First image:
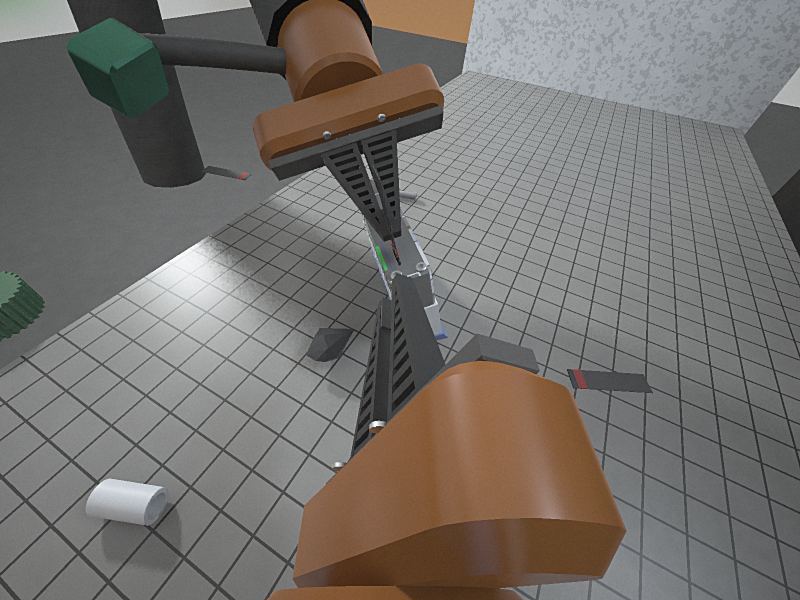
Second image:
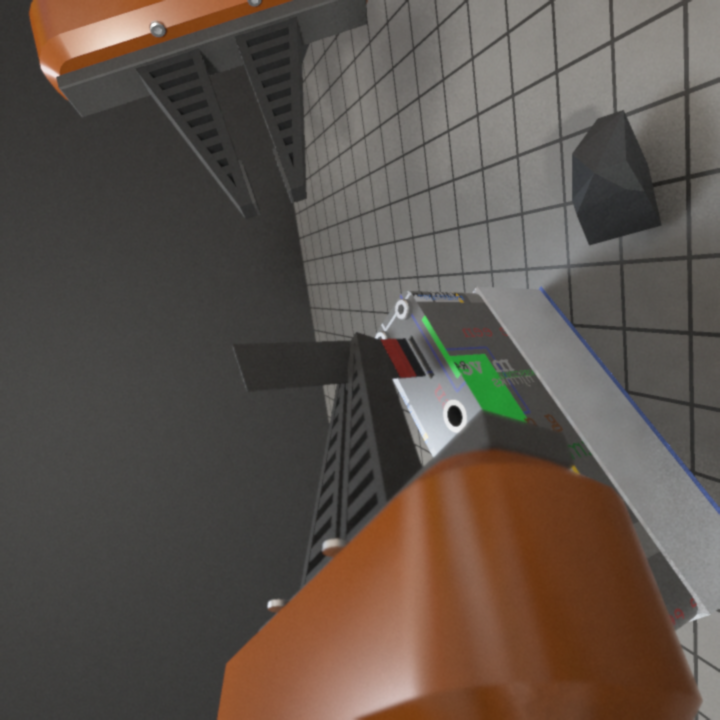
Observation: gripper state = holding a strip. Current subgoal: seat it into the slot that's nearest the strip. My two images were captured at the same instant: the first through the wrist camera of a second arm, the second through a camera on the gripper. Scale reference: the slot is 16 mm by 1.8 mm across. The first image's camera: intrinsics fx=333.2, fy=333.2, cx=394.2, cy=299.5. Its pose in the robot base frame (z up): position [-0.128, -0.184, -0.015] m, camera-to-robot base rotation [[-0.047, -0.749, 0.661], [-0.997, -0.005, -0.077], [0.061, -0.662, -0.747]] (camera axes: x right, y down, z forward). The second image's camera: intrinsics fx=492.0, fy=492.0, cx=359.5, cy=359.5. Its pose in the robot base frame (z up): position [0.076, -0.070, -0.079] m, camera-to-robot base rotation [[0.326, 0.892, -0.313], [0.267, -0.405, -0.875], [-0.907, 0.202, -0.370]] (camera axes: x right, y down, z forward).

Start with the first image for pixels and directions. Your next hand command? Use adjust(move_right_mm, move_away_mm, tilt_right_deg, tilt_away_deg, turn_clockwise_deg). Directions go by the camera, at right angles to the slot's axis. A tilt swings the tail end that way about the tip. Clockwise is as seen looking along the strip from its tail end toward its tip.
adjust(0.0, 0.0, 0, 0, 0)
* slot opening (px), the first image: (396, 256)
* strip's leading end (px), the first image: (395, 253)
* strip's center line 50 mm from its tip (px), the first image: (378, 184)
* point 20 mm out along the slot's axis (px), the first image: (390, 232)
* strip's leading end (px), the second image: (415, 356)
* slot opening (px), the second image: (420, 356)
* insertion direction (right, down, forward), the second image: [0.83, -0.05, 0.55]
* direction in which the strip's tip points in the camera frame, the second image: [0.83, -0.05, 0.55]
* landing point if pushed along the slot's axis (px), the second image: (420, 356)
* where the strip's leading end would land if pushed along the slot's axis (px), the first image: (396, 256)

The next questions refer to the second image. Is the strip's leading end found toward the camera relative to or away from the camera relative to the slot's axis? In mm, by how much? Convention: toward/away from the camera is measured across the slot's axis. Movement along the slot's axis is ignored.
0.0 mm
